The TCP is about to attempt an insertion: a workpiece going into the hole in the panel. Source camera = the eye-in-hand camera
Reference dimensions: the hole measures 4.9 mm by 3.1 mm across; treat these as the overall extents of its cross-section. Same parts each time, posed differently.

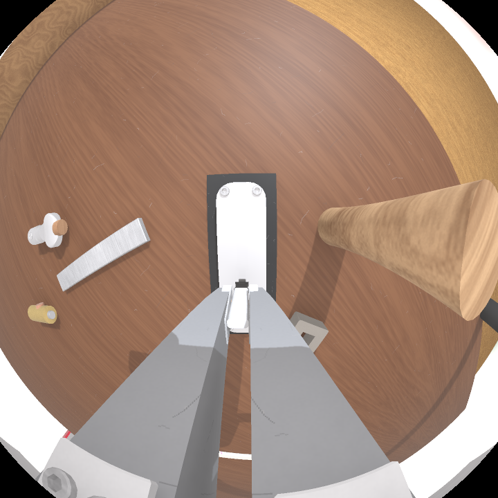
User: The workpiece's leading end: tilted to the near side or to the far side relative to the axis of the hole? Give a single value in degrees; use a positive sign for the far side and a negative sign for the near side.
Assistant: 0.0
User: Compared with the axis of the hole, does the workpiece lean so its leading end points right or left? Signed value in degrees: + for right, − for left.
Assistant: 0.0
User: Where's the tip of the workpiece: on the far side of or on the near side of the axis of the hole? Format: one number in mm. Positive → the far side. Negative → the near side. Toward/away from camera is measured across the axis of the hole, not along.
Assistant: 0.0
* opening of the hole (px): (242,281)
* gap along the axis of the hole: 0.2 mm

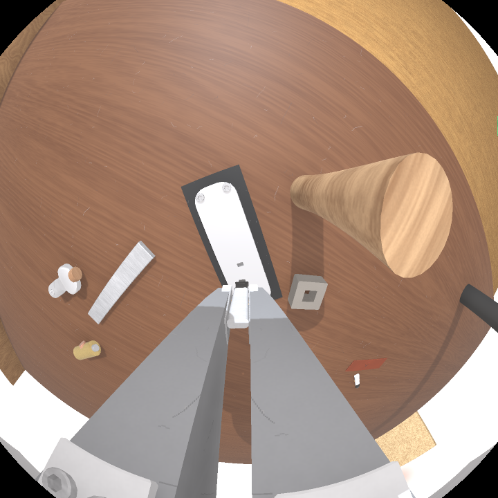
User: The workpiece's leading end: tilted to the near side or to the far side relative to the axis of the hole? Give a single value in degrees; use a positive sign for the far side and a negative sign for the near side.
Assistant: 9.8
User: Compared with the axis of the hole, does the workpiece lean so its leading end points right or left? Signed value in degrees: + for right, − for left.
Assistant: 2.6
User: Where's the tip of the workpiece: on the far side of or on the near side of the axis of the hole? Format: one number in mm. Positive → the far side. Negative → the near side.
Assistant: 0.9
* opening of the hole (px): (240,264)
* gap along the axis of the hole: 25.5 mm

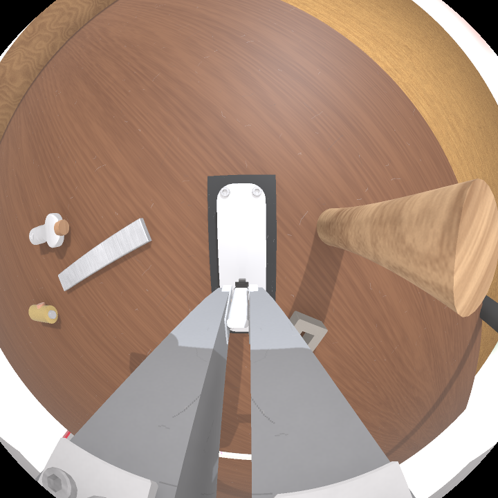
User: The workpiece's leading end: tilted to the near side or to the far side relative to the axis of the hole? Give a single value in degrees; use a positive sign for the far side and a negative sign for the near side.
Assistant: 0.0
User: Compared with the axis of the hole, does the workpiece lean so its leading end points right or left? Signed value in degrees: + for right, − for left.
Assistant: -0.1
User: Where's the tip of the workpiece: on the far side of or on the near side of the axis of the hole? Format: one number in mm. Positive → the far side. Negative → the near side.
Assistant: -0.2
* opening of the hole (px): (242,280)
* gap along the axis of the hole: 2.2 mm
